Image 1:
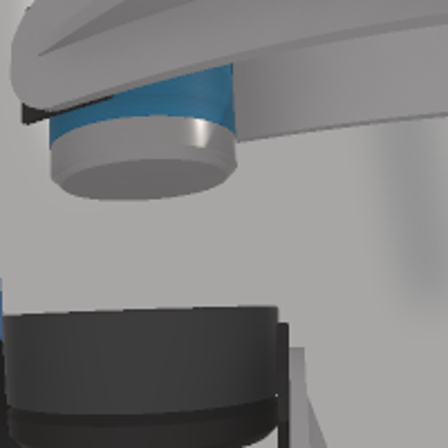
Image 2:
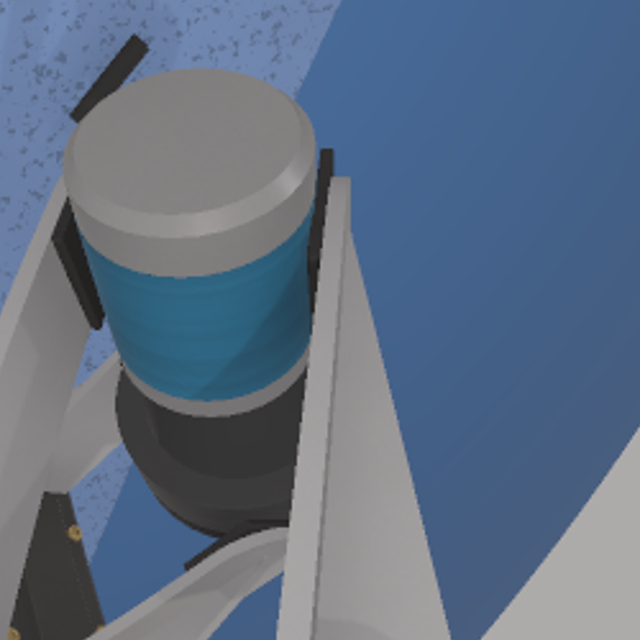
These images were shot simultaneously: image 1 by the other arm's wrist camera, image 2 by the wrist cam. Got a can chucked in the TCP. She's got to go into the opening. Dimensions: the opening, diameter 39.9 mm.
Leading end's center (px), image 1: x=144, y=182
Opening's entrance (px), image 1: x=140, y=309
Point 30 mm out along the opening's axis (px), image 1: x=138, y=154
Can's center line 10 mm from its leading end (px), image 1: x=142, y=132
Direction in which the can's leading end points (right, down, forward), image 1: [0.07, 1.00, 0.07]
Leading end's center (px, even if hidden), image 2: x=217, y=337
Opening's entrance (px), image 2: x=238, y=390
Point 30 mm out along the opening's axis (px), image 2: x=219, y=309
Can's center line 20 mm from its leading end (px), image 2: x=205, y=264
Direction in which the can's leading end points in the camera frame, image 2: [-0.01, 0.73, 0.68]
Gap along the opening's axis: 24.1 mm
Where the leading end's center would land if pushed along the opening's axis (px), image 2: x=233, y=399
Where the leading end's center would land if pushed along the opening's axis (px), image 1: x=146, y=308
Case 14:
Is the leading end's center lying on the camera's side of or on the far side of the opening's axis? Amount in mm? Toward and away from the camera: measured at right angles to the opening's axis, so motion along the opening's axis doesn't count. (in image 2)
1.8 mm to the camera's side
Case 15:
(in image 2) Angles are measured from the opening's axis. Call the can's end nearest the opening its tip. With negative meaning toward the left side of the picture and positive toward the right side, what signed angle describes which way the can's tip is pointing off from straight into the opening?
-3°
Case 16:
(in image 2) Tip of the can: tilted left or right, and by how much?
Left by 3°
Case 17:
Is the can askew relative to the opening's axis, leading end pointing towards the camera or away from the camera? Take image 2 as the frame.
Towards
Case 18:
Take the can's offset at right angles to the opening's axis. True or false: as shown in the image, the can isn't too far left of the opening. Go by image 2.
False
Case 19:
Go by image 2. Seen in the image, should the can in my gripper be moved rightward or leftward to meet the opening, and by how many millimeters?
Rightward, 1.5 mm
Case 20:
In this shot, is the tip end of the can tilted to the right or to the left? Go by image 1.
It's tilted to the right.
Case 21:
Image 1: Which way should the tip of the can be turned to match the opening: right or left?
Left
